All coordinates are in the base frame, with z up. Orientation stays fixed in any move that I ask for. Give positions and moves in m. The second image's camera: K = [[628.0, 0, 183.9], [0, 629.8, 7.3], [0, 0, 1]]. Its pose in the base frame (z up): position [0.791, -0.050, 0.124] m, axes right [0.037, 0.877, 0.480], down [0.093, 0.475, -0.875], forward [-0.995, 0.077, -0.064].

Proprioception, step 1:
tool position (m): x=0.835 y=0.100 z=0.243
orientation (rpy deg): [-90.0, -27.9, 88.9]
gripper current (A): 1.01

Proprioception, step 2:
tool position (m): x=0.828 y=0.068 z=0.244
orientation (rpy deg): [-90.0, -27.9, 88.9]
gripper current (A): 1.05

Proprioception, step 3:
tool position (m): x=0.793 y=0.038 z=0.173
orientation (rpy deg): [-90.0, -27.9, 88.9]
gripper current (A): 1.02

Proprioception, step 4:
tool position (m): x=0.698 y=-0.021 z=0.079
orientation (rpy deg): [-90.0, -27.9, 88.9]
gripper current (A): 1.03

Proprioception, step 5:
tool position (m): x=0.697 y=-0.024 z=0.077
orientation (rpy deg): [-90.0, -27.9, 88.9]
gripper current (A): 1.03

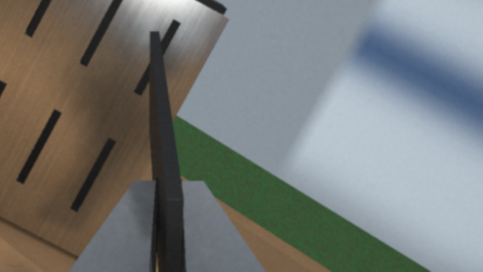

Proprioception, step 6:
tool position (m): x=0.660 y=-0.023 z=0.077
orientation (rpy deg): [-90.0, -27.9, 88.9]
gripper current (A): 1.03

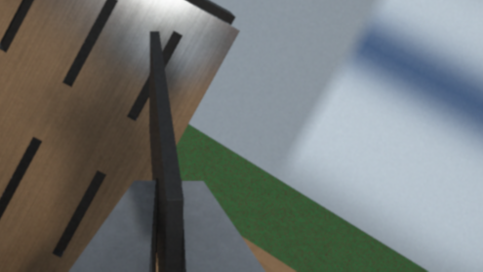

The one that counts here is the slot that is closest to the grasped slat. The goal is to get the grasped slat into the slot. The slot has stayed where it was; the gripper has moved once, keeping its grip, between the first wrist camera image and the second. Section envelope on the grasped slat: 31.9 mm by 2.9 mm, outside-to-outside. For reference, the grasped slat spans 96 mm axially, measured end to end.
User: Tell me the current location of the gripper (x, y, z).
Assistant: x=0.660 y=-0.023 z=0.077

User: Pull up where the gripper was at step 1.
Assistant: x=0.835 y=0.100 z=0.243

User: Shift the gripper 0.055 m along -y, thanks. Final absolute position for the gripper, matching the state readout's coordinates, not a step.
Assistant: x=0.660 y=-0.078 z=0.077

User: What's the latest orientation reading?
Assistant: [-90.0, -27.9, 88.9]
